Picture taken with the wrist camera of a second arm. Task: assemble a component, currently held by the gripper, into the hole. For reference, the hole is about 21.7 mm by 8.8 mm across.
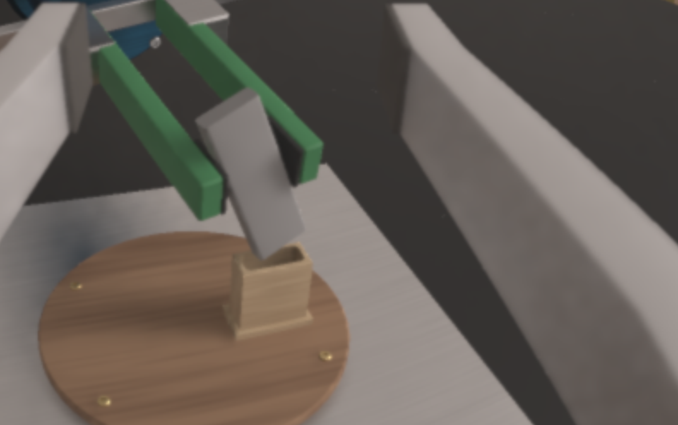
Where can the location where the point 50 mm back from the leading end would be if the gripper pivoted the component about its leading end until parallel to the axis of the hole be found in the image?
(290, 111)

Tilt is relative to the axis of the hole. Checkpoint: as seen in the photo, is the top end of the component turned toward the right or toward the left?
left

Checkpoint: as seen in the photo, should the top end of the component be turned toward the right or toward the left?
right

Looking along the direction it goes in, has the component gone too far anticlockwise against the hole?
Yes

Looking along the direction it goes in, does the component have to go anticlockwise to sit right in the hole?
No

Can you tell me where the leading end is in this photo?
(279, 240)

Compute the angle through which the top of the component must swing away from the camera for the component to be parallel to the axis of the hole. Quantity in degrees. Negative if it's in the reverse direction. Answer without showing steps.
9

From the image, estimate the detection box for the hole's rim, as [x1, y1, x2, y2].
[240, 245, 304, 270]

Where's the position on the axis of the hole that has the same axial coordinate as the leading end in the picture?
(273, 246)

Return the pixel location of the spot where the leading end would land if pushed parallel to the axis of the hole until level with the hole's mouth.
(278, 251)

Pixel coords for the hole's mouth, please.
(272, 257)

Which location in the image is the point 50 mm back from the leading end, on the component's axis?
(235, 129)

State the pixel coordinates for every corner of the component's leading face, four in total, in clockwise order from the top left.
(250, 251), (296, 219), (308, 228), (261, 261)

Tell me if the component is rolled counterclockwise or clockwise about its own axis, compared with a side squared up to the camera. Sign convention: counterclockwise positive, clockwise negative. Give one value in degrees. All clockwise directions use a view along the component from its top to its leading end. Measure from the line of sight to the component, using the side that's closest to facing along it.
19

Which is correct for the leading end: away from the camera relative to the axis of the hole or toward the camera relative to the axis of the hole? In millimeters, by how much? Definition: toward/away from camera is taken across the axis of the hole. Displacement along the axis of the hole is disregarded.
Away, 4 mm

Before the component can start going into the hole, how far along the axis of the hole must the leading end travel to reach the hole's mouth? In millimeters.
5 mm
